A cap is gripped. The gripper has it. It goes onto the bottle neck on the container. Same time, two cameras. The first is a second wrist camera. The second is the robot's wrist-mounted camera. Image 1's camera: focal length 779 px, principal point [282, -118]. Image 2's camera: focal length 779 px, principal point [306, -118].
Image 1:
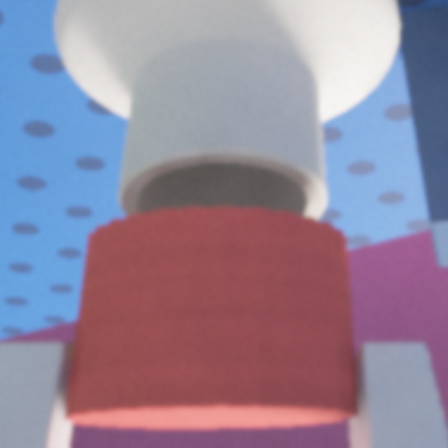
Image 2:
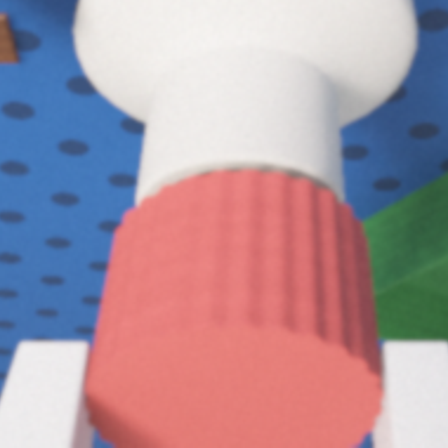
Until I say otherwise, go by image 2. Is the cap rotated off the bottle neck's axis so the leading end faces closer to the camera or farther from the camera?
Farther
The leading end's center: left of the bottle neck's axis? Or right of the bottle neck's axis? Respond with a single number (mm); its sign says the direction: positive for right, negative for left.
0
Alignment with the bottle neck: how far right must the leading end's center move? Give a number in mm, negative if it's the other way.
0
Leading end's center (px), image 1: [218, 242]
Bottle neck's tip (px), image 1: [222, 205]
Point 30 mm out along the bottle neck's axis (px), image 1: [214, 440]
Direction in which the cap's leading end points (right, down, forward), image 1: [-0.01, -0.79, 0.61]
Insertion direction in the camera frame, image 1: [-0.02, -0.67, 0.74]
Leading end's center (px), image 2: [242, 253]
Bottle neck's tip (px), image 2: [241, 211]
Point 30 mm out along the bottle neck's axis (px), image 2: [231, 444]
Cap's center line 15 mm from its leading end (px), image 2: [237, 357]
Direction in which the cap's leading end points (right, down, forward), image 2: [-0.03, -0.52, 0.85]
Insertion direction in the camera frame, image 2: [-0.02, -0.66, 0.75]
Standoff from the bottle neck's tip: 6 mm
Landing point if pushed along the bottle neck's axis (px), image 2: [243, 213]
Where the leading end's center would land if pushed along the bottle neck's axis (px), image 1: [220, 202]
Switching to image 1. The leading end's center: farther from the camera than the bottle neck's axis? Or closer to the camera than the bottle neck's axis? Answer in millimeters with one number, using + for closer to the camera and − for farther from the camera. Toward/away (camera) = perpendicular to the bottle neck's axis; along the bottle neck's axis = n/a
1
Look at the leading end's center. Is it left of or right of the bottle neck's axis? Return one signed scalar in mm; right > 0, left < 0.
0
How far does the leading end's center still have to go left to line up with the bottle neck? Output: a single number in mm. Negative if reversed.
0
